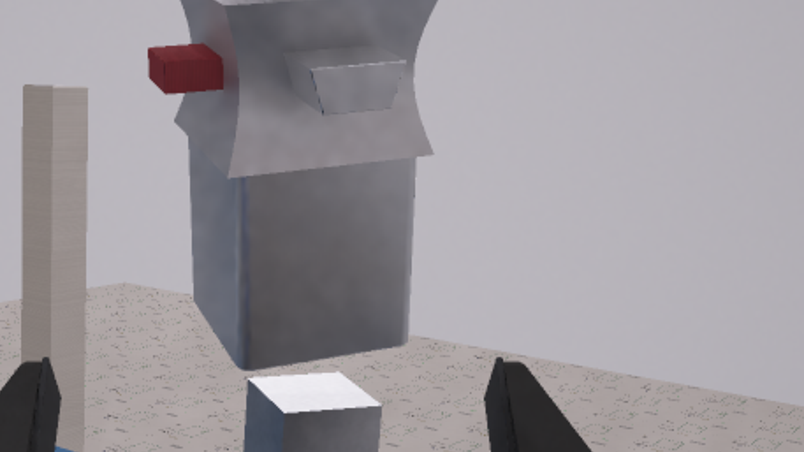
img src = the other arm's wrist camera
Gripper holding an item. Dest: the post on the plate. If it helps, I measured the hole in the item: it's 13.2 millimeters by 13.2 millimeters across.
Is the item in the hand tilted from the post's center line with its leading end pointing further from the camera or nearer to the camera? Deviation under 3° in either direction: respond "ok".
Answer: Further
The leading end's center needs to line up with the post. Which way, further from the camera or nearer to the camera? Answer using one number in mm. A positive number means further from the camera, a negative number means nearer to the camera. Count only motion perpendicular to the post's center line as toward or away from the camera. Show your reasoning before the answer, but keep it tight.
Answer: Leading end at (296, 321), post at (313, 391)
Gap along the axis ≈ 9.2 mm
Pushed straight on, it lands at (291, 397)
Its miss has a component of 7.4 px nearer to the camera
Scale that way ≈ 2.83 px/mm
Offset = 7.4 / 2.83 = 2.6 mm
So: 2.6
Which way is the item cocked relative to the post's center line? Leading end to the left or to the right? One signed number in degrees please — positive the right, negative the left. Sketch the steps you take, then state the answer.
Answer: Leading end at (296, 321)
30 mm back along its center line: (298, 64)
If it were straight, that would be at (314, 57)
The difference has a component of 15.4 px to the left
At about 9.32 px/mm, that's 15.4 / 9.32 = 1.7 mm
Its rear end leans asin(1.7 / 30) = 3° that way, so its leading end points to the right
So: 3
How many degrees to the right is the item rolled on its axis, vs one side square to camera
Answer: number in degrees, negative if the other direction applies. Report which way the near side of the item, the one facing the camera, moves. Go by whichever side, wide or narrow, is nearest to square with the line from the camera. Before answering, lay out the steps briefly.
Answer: Across its leading end, its midline runs from (213, 334) to (376, 309)
Square to the camera, that would run from (210, 320) to (383, 321)
So it's rolled about 20° to the right
So: 20
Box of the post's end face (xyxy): [247, 372, 382, 413]
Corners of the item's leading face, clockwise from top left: (190, 298), (344, 276), (412, 345), (240, 374)
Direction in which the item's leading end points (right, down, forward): [0.00, 0.93, 0.37]
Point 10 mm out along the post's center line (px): (319, 310)
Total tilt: 11°
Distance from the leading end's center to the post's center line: 3.6 mm
